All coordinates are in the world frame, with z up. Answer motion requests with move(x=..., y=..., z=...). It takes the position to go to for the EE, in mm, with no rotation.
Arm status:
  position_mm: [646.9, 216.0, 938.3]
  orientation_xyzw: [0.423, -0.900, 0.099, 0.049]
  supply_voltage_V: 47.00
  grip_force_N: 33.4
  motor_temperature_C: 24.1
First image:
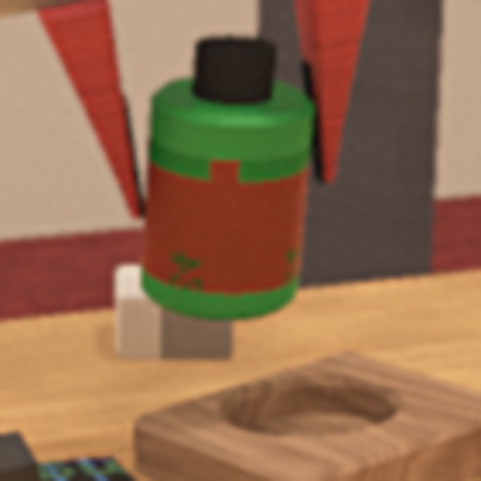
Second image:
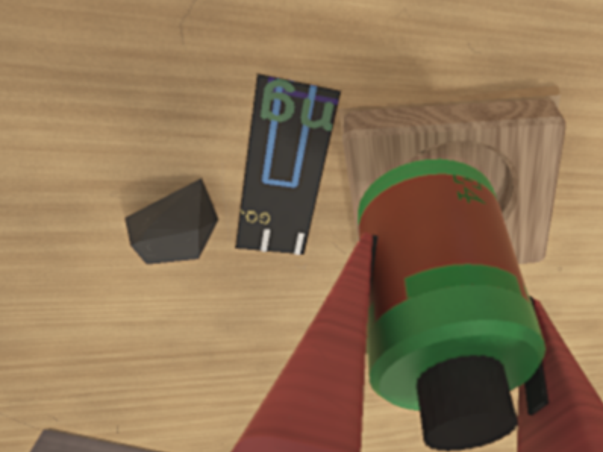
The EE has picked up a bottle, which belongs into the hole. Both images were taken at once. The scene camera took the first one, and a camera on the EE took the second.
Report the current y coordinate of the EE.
216.0
